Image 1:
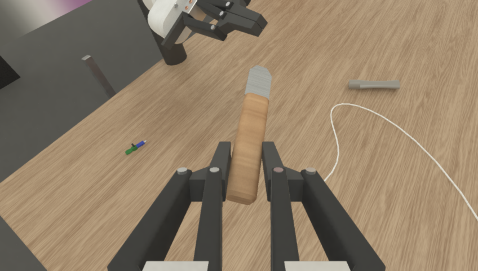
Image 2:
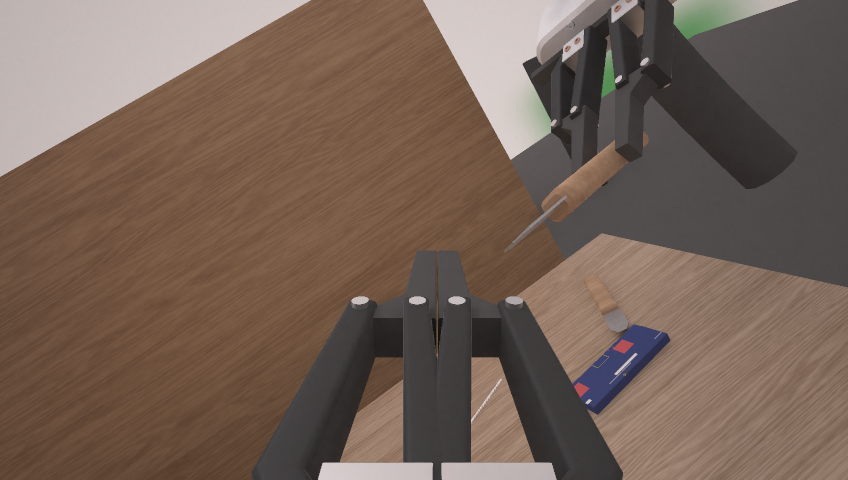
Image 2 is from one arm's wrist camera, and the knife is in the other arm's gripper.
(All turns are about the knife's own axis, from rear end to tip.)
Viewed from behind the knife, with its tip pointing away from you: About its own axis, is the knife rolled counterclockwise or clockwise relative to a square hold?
Clockwise

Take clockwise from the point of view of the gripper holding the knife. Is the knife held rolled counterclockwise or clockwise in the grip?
Clockwise

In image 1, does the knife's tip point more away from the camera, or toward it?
Away

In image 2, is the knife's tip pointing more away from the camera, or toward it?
Toward
